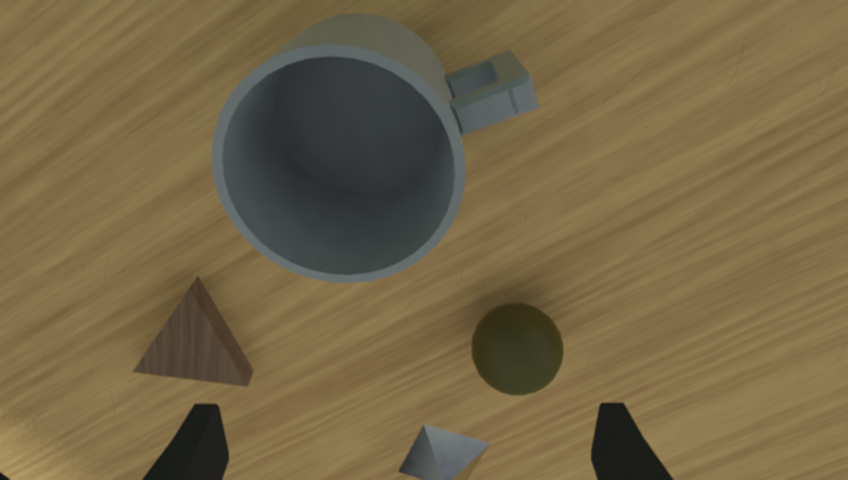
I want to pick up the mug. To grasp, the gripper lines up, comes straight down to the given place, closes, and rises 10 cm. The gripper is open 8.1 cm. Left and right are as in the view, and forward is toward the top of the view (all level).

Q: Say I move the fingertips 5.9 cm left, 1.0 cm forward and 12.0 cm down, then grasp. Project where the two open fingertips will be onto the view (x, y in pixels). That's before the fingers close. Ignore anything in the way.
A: [160, 183] and [367, 183]

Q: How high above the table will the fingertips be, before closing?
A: 4.7 cm

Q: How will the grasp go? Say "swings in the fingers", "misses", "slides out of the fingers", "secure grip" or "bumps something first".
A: secure grip

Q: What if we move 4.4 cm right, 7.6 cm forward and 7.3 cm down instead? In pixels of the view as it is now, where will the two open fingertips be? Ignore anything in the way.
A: [422, 16] and [722, 16]

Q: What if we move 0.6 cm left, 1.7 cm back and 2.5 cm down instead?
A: [238, 407] and [539, 406]
